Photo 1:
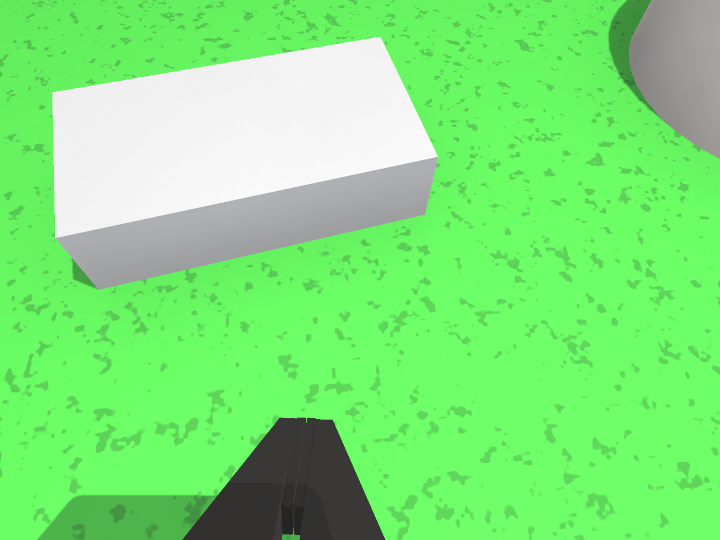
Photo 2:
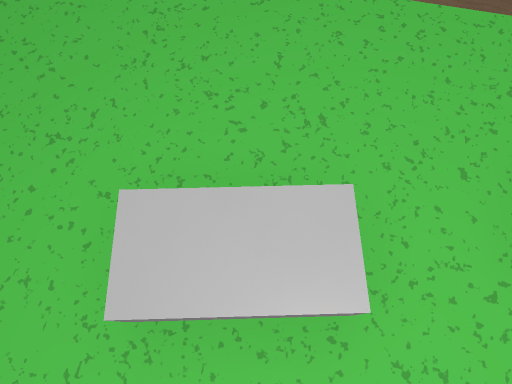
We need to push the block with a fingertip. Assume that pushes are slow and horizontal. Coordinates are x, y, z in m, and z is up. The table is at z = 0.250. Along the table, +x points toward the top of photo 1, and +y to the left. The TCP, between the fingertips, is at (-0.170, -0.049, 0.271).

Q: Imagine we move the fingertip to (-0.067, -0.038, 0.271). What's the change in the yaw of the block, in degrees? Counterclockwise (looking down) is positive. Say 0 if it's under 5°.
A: 30
